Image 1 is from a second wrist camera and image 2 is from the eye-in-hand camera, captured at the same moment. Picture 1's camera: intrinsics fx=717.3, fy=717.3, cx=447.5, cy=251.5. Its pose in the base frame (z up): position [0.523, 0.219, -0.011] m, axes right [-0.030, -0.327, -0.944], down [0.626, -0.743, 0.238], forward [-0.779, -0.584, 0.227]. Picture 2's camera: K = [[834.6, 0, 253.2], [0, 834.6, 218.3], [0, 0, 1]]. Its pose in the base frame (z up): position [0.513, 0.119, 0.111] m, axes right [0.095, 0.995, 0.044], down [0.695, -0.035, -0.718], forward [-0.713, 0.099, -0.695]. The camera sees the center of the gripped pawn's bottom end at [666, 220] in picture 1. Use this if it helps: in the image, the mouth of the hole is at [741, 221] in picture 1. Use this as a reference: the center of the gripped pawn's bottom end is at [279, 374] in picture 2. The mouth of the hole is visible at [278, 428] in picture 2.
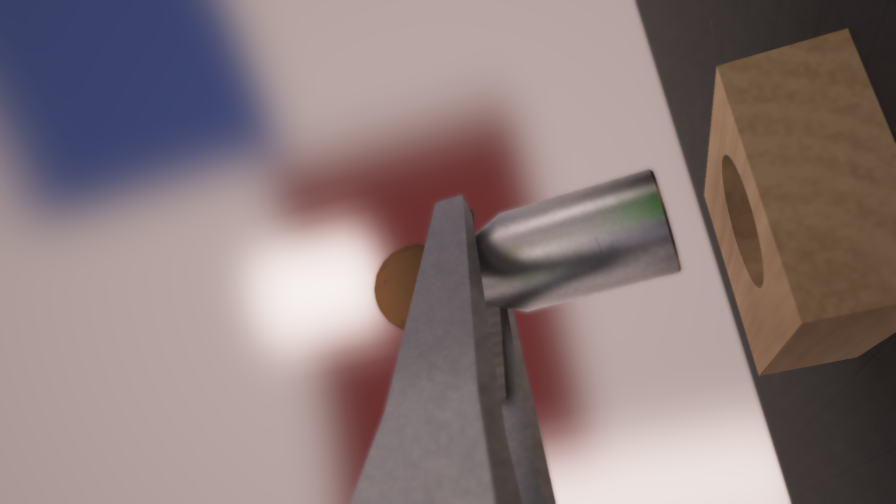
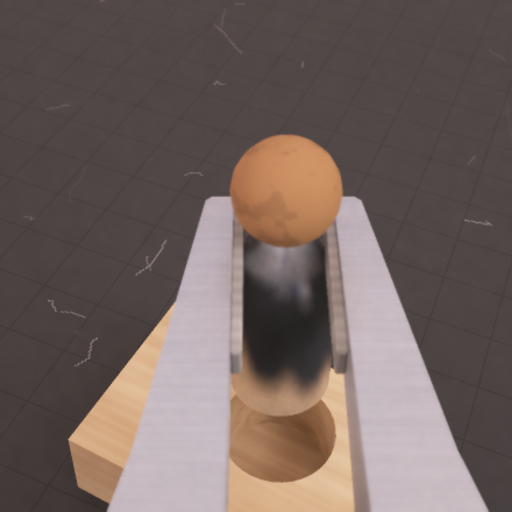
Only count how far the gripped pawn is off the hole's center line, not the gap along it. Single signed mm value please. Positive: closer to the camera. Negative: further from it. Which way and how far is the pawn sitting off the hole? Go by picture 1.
-4
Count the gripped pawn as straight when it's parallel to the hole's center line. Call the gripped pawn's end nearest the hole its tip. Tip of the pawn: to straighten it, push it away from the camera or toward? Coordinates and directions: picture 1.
Away
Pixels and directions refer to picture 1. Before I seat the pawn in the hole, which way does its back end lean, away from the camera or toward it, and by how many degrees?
Away from the camera, by 2 degrees.
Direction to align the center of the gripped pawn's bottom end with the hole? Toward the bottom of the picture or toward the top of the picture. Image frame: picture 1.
Down
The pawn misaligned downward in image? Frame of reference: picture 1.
No
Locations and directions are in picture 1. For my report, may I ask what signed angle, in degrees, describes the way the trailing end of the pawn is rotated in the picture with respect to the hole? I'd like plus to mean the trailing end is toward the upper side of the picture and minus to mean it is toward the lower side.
-2°
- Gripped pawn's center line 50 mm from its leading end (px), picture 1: [402, 292]
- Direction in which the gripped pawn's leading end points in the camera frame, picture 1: [0.93, -0.27, -0.26]
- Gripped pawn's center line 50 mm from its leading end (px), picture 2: [286, 174]
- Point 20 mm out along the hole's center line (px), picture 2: [285, 367]
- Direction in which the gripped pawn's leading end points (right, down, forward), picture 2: [0.00, 0.72, 0.69]
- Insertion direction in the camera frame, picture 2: [-0.04, 0.72, 0.69]
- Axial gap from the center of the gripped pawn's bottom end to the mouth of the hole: 11 mm
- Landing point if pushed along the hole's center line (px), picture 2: [275, 407]
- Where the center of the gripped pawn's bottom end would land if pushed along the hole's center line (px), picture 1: [733, 203]
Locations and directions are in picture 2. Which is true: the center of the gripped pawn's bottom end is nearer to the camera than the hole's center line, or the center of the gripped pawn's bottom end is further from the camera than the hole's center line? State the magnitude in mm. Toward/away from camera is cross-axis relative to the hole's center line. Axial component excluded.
Further, 5 mm
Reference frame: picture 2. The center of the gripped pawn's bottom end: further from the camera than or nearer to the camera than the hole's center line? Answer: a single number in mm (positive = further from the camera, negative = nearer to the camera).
+5
